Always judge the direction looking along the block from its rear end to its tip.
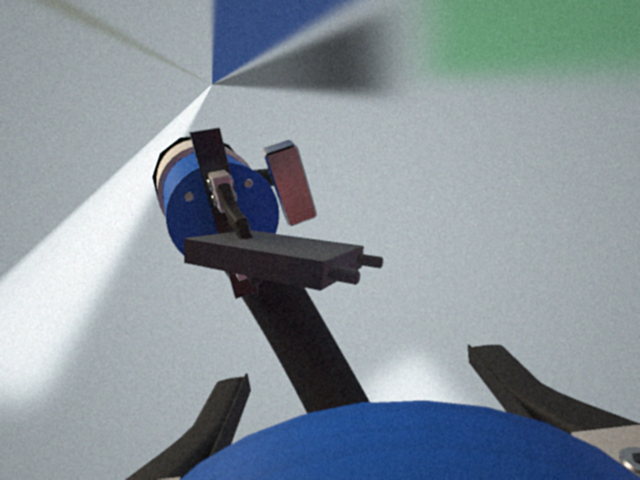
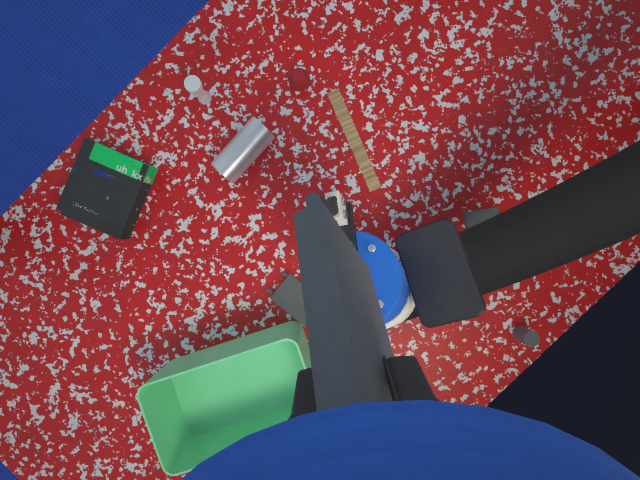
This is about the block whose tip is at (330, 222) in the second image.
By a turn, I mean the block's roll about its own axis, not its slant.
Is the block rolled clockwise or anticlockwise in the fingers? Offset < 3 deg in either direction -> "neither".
Anticlockwise
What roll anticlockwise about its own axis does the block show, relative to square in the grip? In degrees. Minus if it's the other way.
19
